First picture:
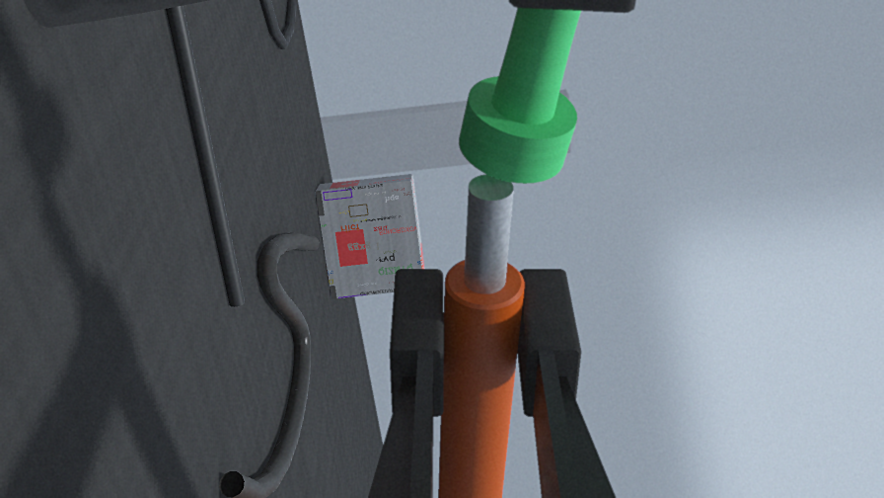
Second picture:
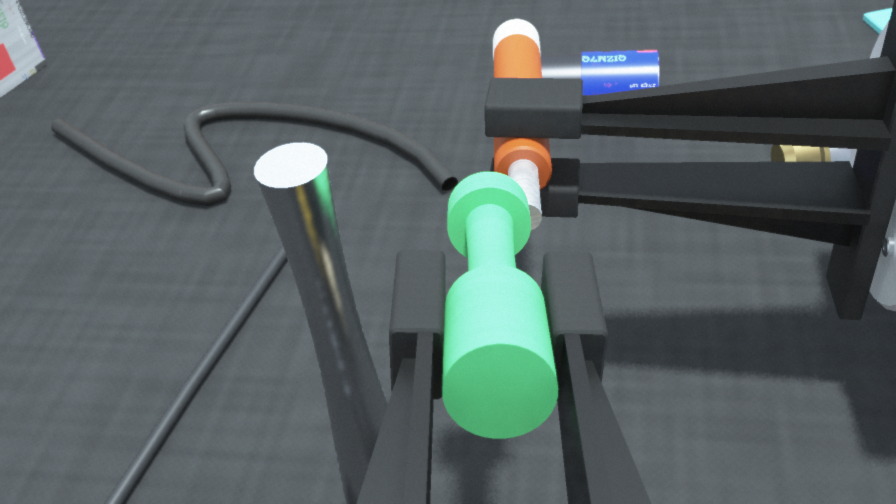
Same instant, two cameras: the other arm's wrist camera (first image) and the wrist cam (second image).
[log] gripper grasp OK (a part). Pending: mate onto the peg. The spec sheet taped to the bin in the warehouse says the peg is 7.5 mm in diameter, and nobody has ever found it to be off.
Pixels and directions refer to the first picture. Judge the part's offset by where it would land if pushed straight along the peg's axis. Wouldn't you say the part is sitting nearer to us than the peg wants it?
No

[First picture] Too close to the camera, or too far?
Too far.

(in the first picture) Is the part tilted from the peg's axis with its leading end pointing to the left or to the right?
left

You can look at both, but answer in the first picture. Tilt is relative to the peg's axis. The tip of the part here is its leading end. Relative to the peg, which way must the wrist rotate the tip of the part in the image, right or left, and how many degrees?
Right, 9 degrees

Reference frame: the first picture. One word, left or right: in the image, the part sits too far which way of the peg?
right
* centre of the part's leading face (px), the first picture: (510, 151)
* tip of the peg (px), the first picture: (490, 187)
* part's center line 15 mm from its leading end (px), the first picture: (531, 75)
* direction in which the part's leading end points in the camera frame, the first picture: [-0.17, 0.74, 0.65]
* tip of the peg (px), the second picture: (525, 217)
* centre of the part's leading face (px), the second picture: (488, 208)
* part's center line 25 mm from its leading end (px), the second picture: (491, 259)
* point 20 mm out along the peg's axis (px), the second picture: (528, 269)
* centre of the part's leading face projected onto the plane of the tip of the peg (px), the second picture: (488, 205)
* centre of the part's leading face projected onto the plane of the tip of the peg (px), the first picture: (510, 158)
